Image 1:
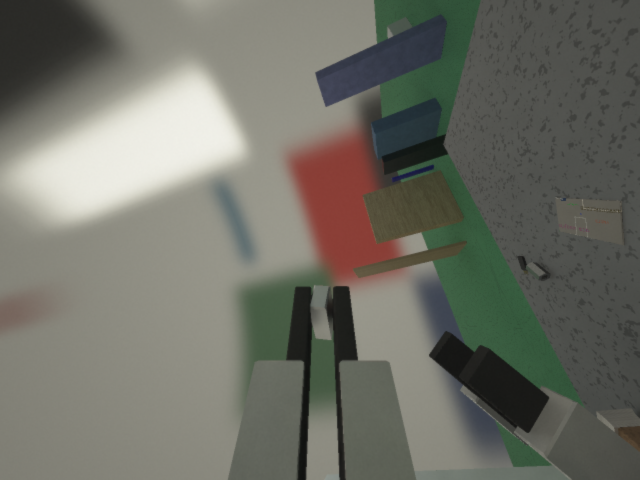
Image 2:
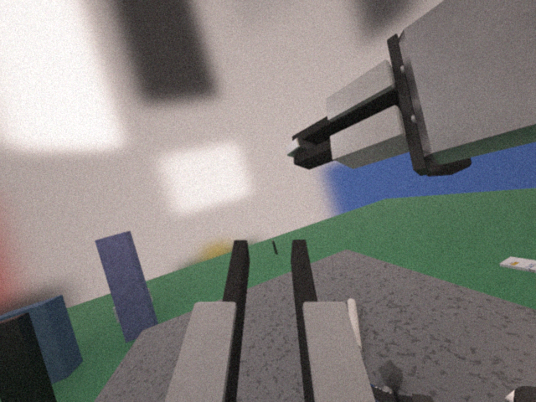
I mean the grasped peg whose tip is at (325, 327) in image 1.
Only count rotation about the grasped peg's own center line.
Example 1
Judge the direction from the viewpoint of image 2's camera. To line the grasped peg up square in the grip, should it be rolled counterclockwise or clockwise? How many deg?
clockwise, 9.9°
